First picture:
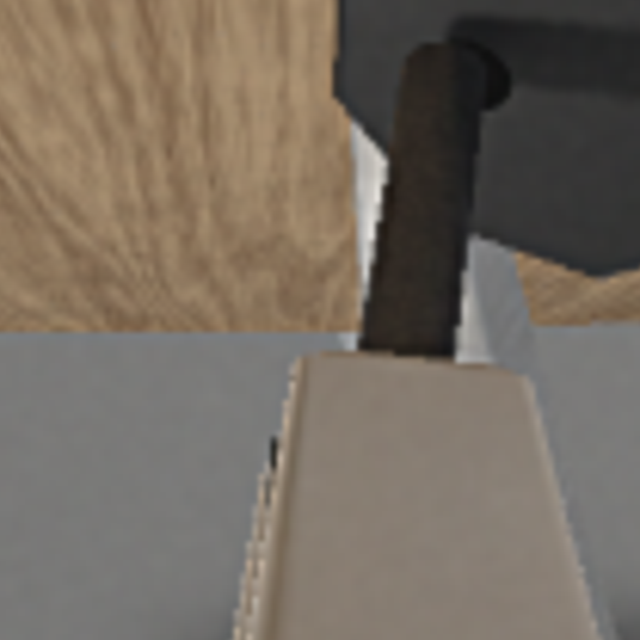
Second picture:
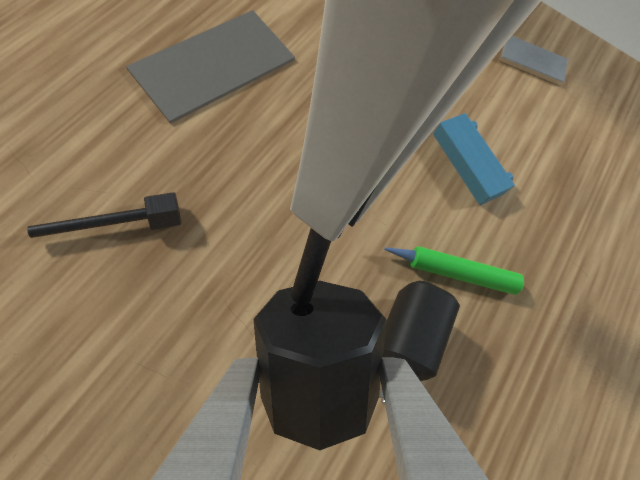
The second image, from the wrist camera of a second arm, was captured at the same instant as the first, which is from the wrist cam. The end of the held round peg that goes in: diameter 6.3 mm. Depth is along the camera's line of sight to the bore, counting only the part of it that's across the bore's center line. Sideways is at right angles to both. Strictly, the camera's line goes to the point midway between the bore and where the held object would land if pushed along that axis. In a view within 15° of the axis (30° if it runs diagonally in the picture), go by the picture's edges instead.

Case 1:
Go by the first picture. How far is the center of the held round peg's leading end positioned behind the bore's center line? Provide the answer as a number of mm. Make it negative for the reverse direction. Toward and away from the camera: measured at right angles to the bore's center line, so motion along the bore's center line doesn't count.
-2
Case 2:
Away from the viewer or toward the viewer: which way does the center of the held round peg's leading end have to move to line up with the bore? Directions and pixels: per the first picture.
Away
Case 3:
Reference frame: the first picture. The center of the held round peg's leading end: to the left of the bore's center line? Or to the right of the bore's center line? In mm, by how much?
Left, 2 mm
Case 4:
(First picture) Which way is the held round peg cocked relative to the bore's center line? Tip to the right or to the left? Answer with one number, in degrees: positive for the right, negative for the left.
-17
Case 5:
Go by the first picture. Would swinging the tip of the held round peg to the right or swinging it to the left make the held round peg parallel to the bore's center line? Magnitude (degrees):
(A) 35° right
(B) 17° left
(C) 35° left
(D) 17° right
D
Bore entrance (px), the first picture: [470, 75]
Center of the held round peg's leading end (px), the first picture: [444, 72]
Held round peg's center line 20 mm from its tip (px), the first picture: [414, 291]
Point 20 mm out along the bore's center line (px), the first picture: [361, 257]
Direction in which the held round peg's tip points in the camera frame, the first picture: [0.11, -0.70, 0.70]
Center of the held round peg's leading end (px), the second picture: [301, 296]
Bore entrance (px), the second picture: [302, 308]
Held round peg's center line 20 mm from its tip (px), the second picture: [317, 245]
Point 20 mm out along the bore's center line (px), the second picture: [300, 249]
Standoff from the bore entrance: 3 mm
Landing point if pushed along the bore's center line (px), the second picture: [301, 303]
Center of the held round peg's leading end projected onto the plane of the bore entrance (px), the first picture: [457, 50]
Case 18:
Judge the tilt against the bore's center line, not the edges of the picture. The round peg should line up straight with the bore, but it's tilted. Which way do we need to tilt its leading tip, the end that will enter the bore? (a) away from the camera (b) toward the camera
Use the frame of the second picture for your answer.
b
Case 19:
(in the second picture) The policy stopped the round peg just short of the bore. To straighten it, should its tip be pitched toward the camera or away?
Its tip should be pitched toward the camera.
